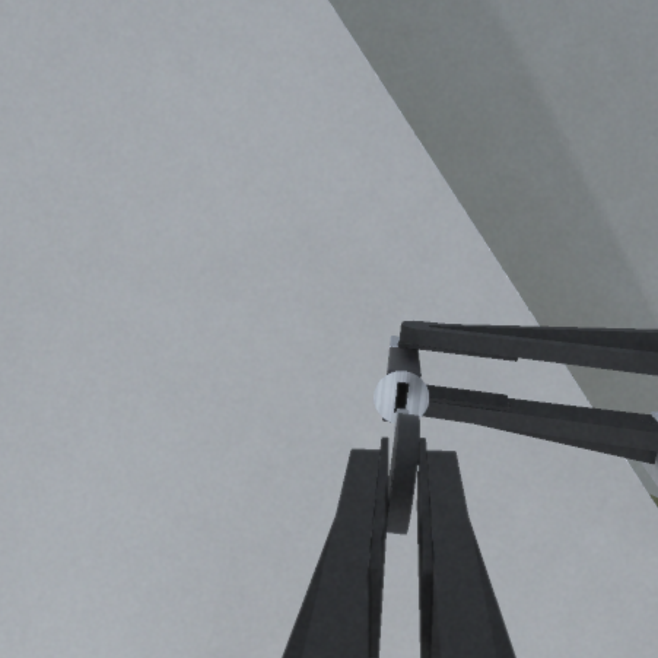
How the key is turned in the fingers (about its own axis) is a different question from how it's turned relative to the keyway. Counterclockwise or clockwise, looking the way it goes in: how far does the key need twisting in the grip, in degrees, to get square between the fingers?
counterclockwise, 6 degrees
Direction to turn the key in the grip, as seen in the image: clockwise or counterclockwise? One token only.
counterclockwise
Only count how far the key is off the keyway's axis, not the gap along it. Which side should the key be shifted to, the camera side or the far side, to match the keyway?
The camera side, 2.1 mm.
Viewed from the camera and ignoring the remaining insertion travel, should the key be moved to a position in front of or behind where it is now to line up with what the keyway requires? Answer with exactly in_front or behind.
in_front
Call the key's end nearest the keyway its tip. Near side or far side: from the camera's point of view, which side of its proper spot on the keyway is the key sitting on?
Far side
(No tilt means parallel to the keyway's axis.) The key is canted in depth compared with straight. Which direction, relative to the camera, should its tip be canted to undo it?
Toward the camera
